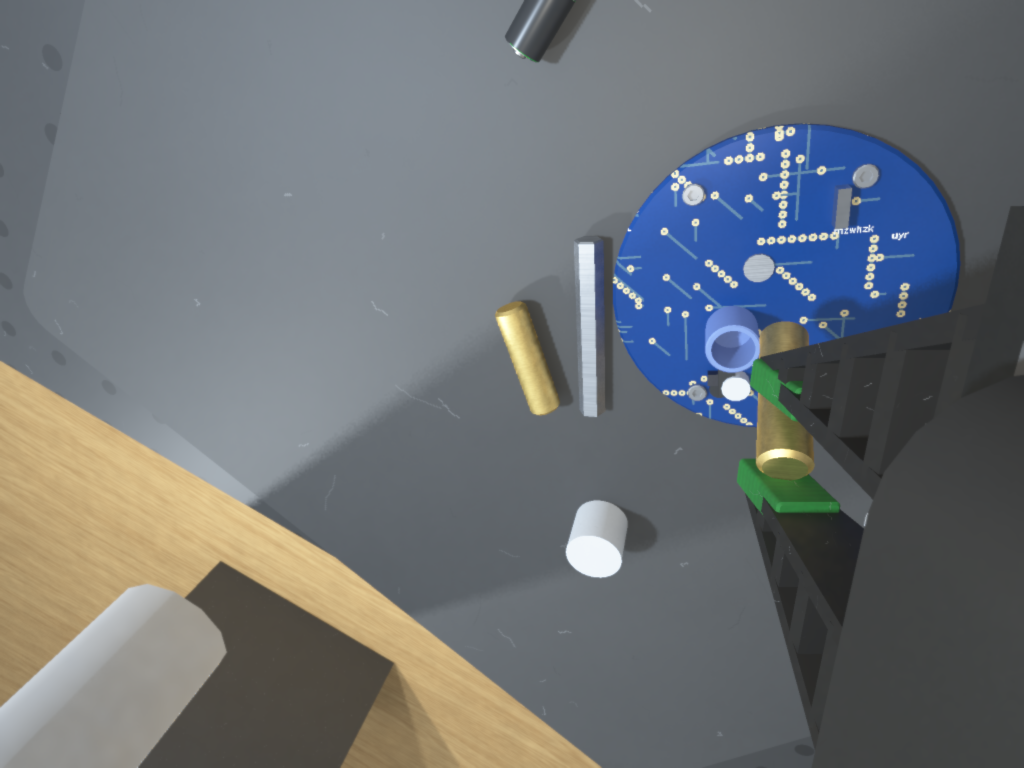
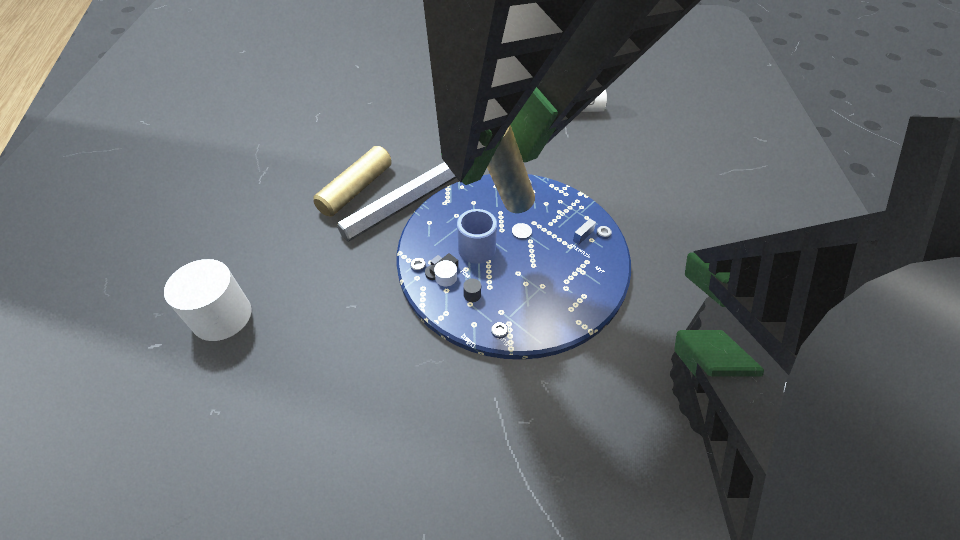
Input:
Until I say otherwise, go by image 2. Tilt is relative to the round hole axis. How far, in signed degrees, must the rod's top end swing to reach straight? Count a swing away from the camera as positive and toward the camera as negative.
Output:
+13°

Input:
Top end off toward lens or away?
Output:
toward

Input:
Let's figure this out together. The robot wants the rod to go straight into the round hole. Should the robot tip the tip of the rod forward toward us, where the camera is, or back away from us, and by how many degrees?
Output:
Forward toward us, 13 degrees.

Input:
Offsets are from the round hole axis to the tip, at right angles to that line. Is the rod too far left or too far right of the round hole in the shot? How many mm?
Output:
Right, 14.0 mm

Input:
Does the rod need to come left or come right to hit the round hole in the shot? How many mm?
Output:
Left, 14.0 mm

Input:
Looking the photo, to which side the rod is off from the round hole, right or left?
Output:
Right

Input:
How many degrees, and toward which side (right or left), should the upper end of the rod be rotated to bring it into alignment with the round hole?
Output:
16° to the right
